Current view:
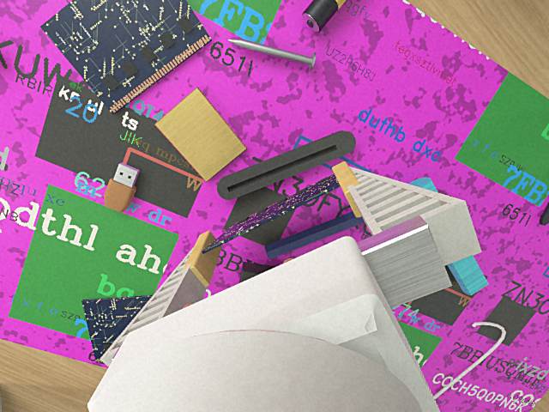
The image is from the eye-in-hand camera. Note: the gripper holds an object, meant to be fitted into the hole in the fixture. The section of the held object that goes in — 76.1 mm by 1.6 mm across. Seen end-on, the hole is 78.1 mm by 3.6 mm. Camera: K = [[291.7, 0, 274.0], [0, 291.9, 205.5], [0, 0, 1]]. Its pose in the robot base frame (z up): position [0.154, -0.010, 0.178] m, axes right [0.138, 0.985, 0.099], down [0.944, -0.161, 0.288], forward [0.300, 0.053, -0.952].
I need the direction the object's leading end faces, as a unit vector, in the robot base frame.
[0.14, 0.24, -0.96]
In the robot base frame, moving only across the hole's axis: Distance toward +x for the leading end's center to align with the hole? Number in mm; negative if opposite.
-20.2
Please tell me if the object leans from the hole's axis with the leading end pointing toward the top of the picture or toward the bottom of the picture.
down
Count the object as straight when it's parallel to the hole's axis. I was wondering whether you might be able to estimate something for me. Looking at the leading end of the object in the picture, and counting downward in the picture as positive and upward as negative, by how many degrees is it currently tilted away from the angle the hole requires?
+6°
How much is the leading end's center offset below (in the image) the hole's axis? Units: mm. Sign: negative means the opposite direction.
20.5
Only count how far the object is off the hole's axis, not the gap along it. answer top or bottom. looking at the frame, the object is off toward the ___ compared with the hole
bottom
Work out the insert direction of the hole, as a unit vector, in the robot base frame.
[0.00, 0.00, -1.00]
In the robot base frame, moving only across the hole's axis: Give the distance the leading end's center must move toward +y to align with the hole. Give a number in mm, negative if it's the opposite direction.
3.2
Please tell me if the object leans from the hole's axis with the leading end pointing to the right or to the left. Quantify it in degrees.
right, 15°
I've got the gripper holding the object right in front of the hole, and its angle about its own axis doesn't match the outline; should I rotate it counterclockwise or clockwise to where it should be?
Rotate it 8° clockwise.
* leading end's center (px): (282, 200)
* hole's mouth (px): (282, 168)
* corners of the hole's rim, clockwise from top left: (226, 187), (335, 144), (337, 149), (229, 192)
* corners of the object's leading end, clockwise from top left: (236, 222), (331, 174), (333, 176), (237, 224)
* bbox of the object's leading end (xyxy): [236, 174, 333, 224]
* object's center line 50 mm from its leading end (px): (269, 217)
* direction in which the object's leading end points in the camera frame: [0.16, -0.19, 0.97]
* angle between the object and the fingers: 16°
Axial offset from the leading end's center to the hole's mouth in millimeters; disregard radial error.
Can't tell exactly when looking along the axis: about 0 to 13 mm. A side view would help.
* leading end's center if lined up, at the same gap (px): (283, 170)
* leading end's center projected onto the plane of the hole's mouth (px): (281, 198)
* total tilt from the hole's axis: 16°
